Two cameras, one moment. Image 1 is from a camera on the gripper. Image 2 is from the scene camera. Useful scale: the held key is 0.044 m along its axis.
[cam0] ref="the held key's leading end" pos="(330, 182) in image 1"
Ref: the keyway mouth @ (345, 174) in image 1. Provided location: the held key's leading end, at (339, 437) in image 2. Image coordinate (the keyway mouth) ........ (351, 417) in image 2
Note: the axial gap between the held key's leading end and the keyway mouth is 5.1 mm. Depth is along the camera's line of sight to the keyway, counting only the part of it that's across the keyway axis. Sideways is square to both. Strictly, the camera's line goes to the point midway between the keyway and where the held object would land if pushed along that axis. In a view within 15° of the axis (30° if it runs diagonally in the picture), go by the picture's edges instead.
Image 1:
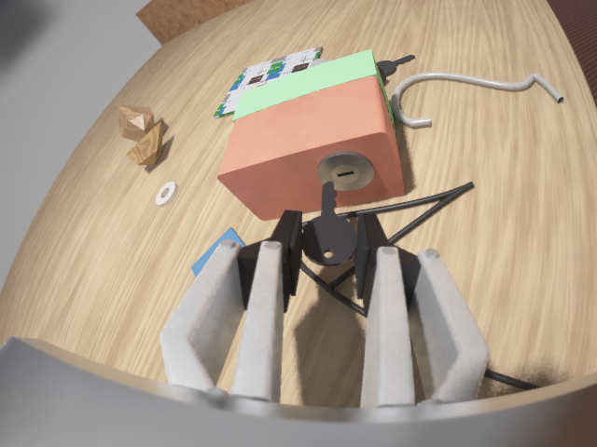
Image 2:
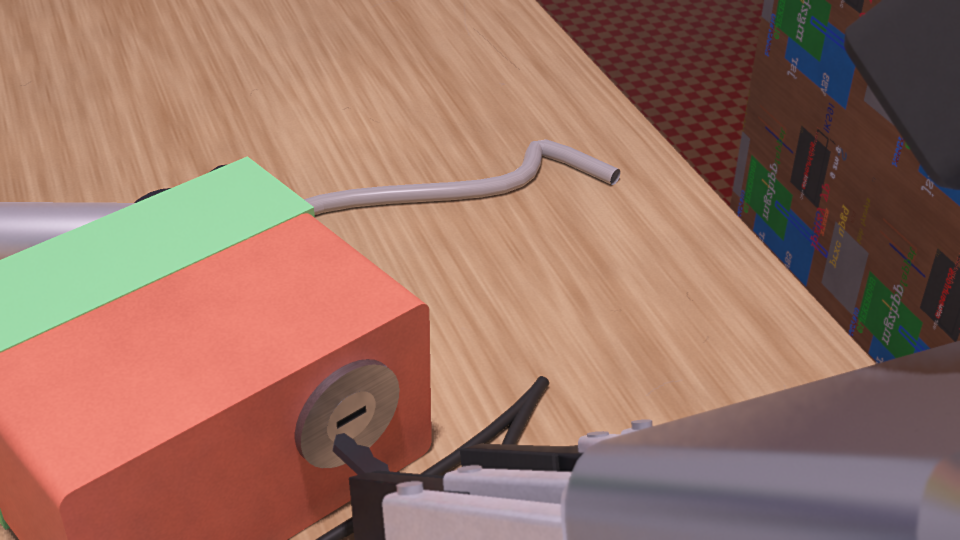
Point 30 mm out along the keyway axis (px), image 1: (345, 226)
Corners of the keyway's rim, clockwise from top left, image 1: (336, 174), (353, 170), (354, 173), (338, 177)
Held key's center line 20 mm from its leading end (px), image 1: (329, 216)
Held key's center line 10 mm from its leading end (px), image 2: (366, 461)
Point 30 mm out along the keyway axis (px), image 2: (433, 491)
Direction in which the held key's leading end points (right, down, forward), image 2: [-0.67, -0.47, 0.58]
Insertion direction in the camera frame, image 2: [-0.66, -0.47, 0.58]
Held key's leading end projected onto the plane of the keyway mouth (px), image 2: (325, 424)
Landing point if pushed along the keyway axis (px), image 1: (330, 174)
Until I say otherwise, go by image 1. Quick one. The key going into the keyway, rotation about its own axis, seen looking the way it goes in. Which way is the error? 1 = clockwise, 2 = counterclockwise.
1
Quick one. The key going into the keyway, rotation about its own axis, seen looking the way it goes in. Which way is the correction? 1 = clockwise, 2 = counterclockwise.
2
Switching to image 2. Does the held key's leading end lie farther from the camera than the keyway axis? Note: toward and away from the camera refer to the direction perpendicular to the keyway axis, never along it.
No
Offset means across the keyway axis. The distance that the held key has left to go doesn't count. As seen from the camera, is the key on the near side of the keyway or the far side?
near
